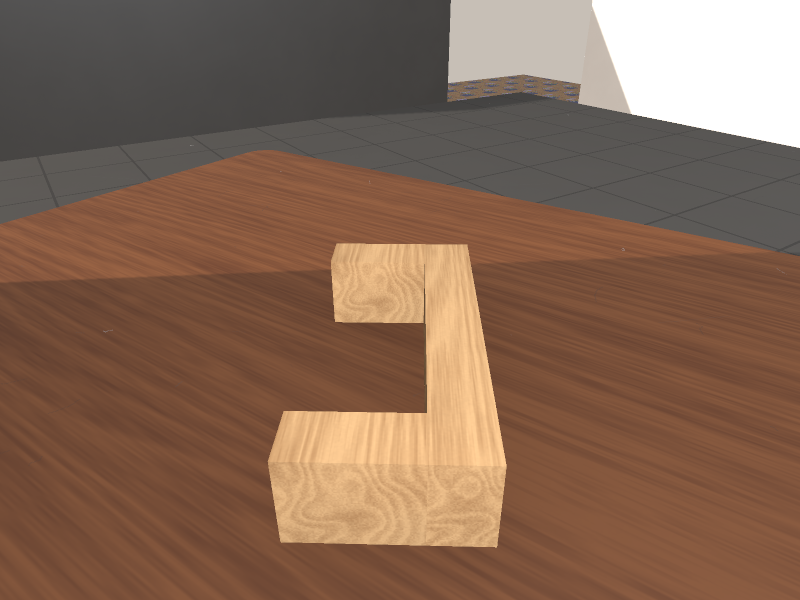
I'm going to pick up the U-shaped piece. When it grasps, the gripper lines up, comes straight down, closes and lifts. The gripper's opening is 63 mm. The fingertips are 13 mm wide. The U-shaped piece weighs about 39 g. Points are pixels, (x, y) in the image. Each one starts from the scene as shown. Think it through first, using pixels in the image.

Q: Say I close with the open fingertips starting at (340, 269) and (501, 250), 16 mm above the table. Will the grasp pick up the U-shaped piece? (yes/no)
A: Way in: a finger hits the U-shaped piece at (341, 257).
Answer: no

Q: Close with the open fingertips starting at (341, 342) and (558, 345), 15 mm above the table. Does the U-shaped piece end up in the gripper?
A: Way in: clear.
The fingers overlap it by 9 mm from their tips.
Width at the pads: 14 mm
Once gripped, the pads press on it head-on.
Weight: about 39 g
Center of mass: (421, 357), 9 mm horizontally from the middle of where it's gripped
The pads can hold that.
Answer: Yes
